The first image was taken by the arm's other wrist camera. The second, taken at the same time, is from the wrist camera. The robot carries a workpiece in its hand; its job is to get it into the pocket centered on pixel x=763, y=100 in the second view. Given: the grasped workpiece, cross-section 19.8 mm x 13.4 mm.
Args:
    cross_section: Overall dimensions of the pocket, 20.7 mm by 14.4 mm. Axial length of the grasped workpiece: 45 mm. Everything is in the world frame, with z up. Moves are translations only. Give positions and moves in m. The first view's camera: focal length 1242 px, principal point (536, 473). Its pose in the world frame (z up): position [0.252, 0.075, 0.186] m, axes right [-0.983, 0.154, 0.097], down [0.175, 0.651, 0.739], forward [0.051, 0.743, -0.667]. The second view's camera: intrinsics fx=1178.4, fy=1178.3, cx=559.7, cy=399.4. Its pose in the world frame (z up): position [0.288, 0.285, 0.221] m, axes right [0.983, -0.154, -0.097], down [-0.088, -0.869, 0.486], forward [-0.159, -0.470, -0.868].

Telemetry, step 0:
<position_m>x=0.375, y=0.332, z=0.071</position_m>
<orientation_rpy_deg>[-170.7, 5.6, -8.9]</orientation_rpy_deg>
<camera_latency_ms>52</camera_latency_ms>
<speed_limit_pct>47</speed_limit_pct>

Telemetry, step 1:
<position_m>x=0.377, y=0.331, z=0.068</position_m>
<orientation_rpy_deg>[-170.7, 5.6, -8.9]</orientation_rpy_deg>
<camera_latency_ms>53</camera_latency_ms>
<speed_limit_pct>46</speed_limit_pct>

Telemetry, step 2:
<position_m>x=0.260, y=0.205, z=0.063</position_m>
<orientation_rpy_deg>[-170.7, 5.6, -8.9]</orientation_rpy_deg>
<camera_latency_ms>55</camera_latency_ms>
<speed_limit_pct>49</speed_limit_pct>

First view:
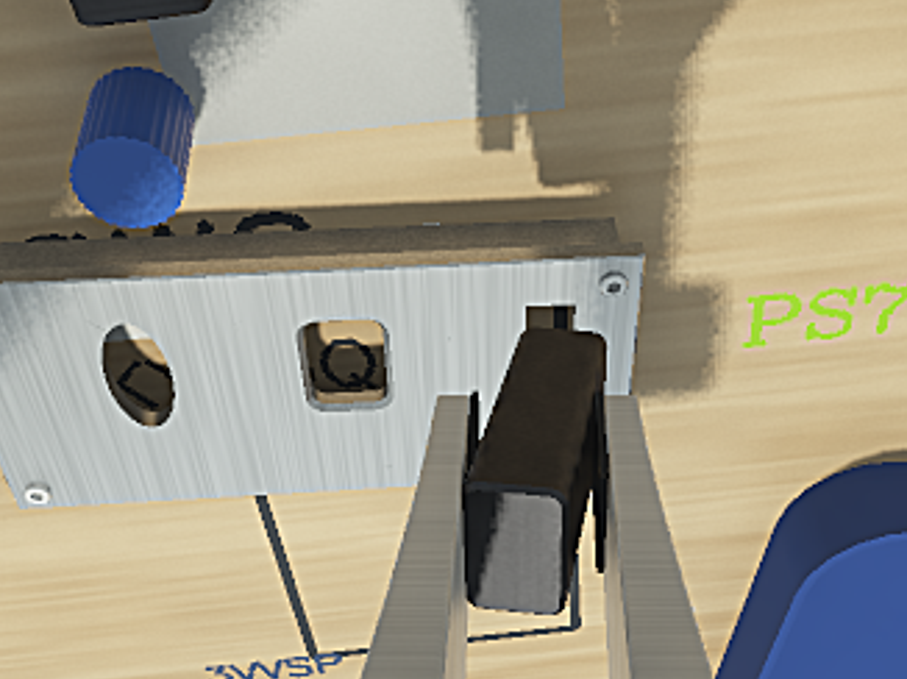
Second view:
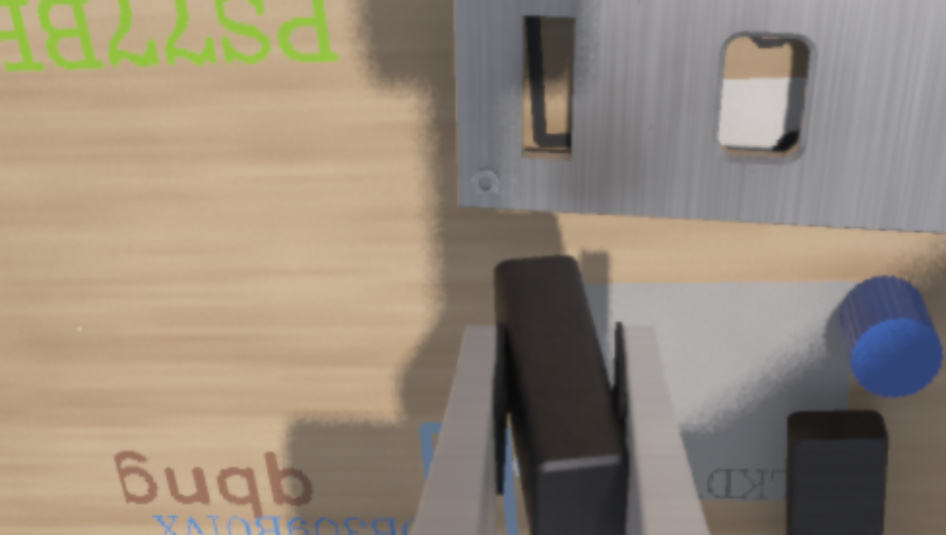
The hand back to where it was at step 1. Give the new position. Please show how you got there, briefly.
Now at x=0.260, y=0.205, z=0.063
Move by x=0.117, y=0.126, z=0.005
x: 0.260 + 0.117 = 0.377
y: 0.205 + 0.126 = 0.331
z: 0.063 + 0.005 = 0.068
=> x=0.377, y=0.331, z=0.068
